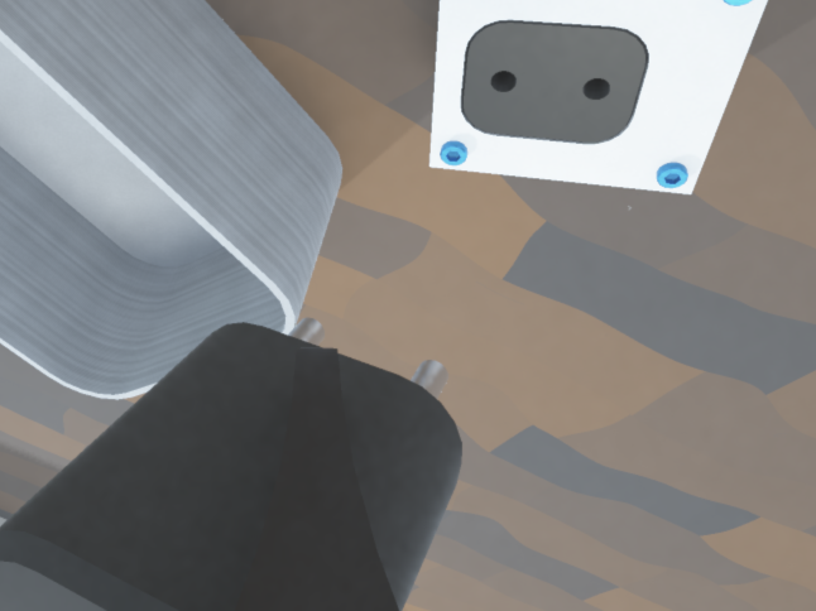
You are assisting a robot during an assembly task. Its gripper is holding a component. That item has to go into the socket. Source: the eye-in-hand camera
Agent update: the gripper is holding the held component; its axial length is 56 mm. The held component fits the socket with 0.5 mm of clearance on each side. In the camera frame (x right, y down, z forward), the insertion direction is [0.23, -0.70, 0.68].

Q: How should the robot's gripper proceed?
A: Swing the component's rear end 12.2 degrees right and 19.2 degrees away from the camera, pivoting on its tip. Shift the component 24.0 mm right and 4.3 mm away from the camera. Then slide it straight in.
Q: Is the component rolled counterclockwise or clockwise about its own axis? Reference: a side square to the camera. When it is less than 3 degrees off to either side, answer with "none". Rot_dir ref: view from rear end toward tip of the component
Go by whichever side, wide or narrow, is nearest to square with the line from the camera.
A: counterclockwise
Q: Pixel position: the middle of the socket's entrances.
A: (549, 85)
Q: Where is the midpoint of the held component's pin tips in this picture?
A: (371, 349)
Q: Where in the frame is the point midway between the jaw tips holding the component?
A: (317, 437)
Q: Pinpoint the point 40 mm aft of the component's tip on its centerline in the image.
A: (224, 552)
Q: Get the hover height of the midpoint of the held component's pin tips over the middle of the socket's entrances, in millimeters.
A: 77.2 mm
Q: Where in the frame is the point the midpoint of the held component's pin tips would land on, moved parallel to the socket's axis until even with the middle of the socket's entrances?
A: (436, 58)
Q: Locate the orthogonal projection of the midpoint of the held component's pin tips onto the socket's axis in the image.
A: (538, 393)
